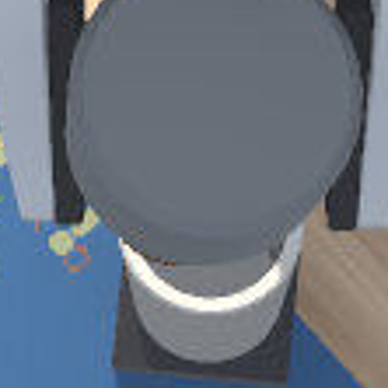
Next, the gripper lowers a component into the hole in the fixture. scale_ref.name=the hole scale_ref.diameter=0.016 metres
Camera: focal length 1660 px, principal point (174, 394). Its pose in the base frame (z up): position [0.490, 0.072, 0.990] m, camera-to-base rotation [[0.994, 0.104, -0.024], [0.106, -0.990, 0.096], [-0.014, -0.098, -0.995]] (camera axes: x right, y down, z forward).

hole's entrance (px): (211, 222)
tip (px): (174, 197)
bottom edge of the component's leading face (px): (174, 265)
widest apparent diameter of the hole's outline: 154 px
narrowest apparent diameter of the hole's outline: 150 px
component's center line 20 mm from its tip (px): (197, 142)
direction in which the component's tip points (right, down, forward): [-0.09, 0.10, 0.99]
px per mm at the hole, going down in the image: 9.5
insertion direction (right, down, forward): [0.01, 0.10, 1.00]
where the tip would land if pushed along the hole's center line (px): (177, 238)
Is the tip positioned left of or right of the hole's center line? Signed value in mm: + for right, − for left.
-3.5
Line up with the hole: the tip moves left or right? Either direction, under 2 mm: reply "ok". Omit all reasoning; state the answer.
right
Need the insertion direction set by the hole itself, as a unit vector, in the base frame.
[0.00, 0.00, -1.00]
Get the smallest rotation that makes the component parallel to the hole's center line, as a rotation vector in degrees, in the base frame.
[1, -6, 0]
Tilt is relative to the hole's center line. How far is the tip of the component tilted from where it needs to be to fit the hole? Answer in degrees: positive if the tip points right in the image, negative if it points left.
-6°
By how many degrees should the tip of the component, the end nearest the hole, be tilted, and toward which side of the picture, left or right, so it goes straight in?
6° to the right
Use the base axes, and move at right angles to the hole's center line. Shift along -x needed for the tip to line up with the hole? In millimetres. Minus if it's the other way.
-3.3
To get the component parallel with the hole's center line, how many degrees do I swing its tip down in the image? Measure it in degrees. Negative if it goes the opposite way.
0
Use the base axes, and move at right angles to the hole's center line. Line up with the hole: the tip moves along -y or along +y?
+y
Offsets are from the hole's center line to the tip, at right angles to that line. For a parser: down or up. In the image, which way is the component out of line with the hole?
down
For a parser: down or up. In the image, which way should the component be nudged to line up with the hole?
up
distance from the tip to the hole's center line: 3.9 mm
